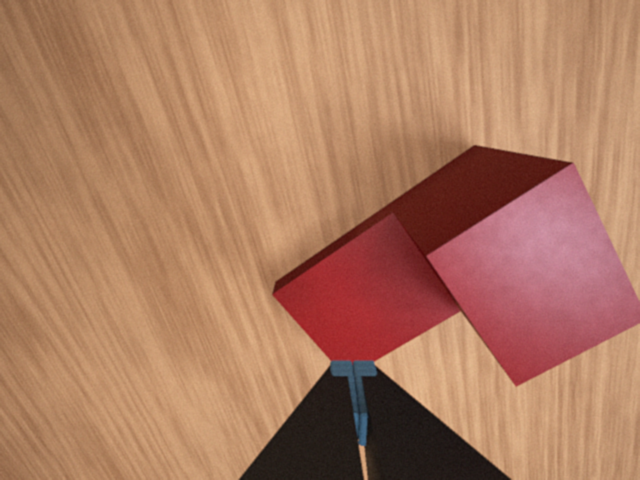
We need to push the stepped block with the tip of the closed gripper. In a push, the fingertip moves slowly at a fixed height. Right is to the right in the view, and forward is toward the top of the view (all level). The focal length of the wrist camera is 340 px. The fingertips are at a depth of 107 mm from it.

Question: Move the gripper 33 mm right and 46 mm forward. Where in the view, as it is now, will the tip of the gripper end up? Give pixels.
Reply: [479, 236]

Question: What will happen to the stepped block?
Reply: It slides, and turns clockwise by about 30° (seen from above).

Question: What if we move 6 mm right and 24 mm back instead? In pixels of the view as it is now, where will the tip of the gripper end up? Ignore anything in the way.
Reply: [367, 431]

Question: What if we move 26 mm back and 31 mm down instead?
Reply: [343, 372]

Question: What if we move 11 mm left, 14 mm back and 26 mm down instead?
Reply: [317, 356]

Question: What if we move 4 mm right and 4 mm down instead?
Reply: [363, 366]
